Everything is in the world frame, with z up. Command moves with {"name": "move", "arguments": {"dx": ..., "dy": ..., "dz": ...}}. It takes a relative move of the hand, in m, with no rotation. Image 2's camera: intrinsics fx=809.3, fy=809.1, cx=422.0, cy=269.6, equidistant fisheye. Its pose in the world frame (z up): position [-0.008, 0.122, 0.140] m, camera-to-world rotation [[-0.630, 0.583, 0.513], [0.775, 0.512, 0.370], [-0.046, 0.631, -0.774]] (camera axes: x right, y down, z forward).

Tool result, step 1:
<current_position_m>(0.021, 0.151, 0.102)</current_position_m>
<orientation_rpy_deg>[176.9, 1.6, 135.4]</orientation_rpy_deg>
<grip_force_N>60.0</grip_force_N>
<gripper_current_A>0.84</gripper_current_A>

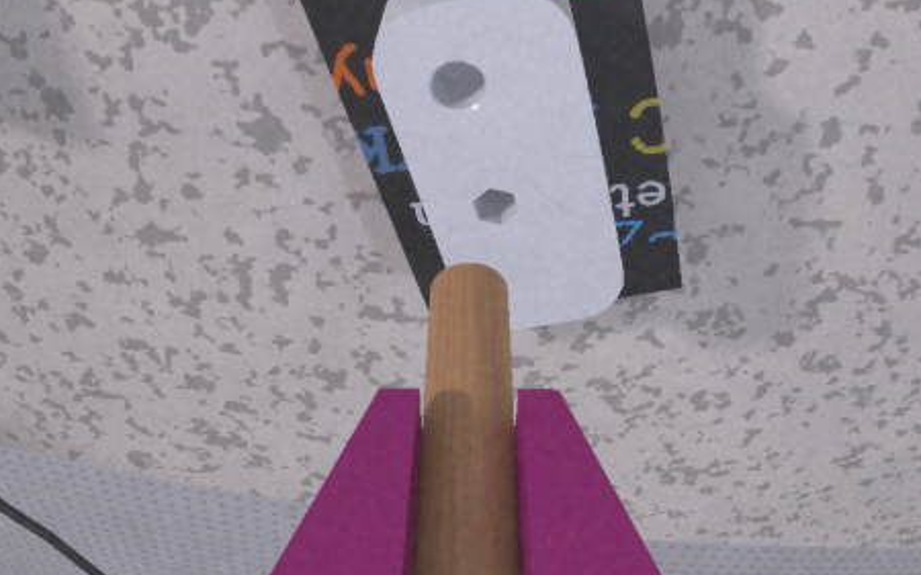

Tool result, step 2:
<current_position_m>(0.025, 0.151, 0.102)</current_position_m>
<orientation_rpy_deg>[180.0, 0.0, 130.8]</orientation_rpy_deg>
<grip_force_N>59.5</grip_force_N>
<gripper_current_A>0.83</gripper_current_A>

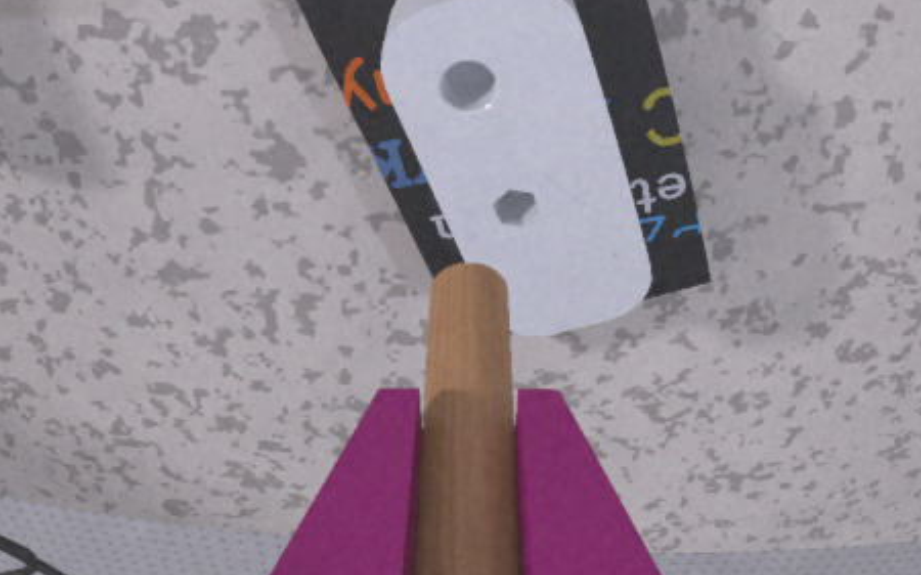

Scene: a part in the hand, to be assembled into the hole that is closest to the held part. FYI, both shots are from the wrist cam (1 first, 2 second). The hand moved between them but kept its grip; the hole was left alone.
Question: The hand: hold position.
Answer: {"name": "move", "arguments": {"dx": 0.000, "dy": 0.000, "dz": 0.000}}
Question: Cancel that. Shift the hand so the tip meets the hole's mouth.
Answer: {"name": "move", "arguments": {"dx": 0.000, "dy": 0.000, "dz": -0.040}}
